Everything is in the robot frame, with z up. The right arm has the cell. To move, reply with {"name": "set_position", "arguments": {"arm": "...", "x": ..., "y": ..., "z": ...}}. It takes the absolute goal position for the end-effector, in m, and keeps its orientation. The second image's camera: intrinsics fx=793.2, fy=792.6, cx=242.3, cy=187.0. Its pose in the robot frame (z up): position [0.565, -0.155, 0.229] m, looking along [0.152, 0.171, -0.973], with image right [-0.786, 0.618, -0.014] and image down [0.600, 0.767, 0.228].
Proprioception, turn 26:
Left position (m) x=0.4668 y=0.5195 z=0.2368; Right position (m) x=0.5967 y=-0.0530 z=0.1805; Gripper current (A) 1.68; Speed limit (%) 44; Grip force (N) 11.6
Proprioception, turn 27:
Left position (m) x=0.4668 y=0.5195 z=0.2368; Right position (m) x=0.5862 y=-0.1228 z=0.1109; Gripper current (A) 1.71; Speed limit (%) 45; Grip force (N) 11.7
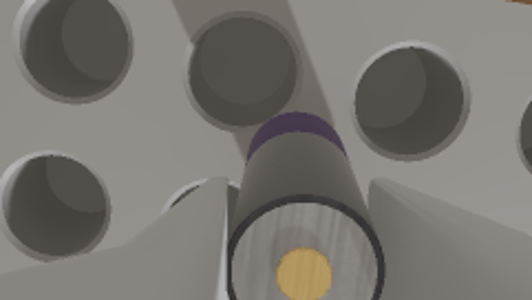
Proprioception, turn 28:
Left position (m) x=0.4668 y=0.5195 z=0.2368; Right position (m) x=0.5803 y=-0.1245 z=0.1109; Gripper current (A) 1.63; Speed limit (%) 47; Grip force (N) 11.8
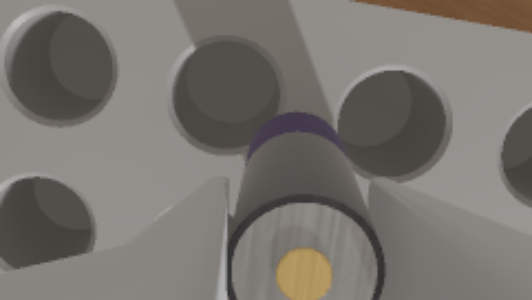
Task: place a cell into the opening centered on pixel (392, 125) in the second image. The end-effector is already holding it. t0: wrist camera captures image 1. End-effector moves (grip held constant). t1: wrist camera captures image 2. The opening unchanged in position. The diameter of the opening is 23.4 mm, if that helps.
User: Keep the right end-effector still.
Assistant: {"name": "set_position", "arguments": {"arm": "right", "x": 0.5803, "y": -0.1245, "z": 0.1109}}

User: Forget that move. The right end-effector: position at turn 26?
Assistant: x=0.5967 y=-0.0530 z=0.1805

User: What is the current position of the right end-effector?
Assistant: x=0.5803 y=-0.1245 z=0.1109
